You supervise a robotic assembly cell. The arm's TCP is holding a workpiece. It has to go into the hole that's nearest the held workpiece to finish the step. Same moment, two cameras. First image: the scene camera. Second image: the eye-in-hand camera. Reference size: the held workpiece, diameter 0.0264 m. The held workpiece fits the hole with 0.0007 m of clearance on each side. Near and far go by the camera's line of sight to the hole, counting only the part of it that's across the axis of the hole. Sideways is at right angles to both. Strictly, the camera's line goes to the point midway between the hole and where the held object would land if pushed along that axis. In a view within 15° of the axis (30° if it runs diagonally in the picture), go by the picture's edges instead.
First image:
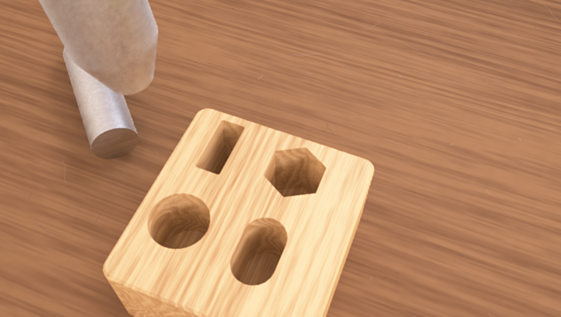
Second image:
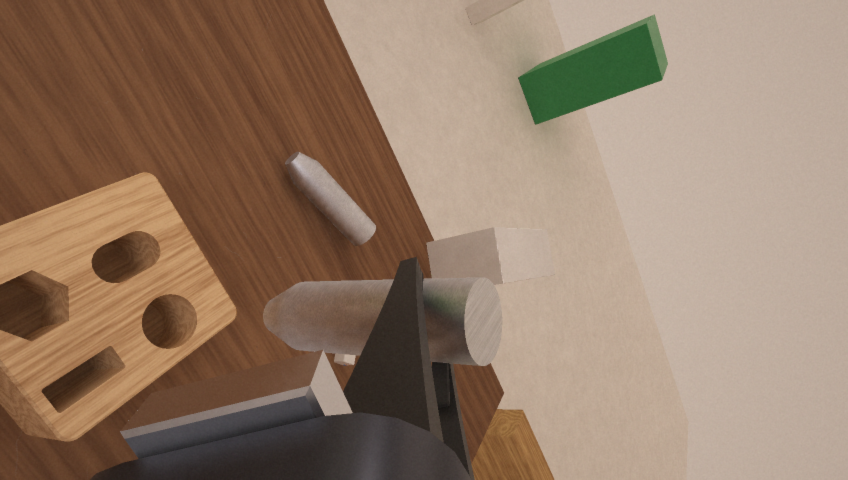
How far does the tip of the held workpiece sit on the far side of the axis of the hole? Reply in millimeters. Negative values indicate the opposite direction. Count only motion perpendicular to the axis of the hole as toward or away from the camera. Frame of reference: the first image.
5

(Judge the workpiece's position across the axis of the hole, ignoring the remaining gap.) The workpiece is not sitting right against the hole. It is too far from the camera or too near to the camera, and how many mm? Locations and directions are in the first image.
Too far from the camera, by 5 mm.

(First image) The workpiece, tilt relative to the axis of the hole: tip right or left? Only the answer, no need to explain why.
Right

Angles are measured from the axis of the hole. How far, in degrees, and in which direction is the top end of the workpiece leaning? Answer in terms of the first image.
6° to the left

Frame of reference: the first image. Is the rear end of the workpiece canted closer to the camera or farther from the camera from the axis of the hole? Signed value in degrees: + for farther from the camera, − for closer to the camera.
5

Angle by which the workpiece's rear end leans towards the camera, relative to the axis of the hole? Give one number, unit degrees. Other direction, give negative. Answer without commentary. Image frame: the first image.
-5

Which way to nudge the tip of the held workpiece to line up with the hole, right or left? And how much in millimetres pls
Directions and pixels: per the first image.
Right, 2 mm

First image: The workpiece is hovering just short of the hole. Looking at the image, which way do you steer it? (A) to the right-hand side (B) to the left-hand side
A
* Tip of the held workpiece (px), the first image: [131, 78]
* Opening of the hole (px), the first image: [178, 220]
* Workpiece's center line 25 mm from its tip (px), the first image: [102, 15]
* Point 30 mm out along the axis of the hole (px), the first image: [168, 185]
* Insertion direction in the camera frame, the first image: [-0.02, 0.56, 0.83]
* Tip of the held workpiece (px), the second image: [277, 314]
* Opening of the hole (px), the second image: [170, 321]
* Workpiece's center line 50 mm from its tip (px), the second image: [374, 317]
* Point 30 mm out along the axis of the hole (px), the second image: [201, 315]
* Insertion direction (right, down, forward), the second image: [-0.79, 0.19, 0.58]
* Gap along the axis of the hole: 88 mm
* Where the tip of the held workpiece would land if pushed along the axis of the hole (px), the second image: [171, 331]
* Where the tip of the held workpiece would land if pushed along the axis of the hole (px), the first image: [172, 212]

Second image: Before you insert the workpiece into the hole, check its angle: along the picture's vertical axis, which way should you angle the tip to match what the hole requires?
Down

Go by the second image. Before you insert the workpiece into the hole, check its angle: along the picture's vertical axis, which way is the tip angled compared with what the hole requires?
Up
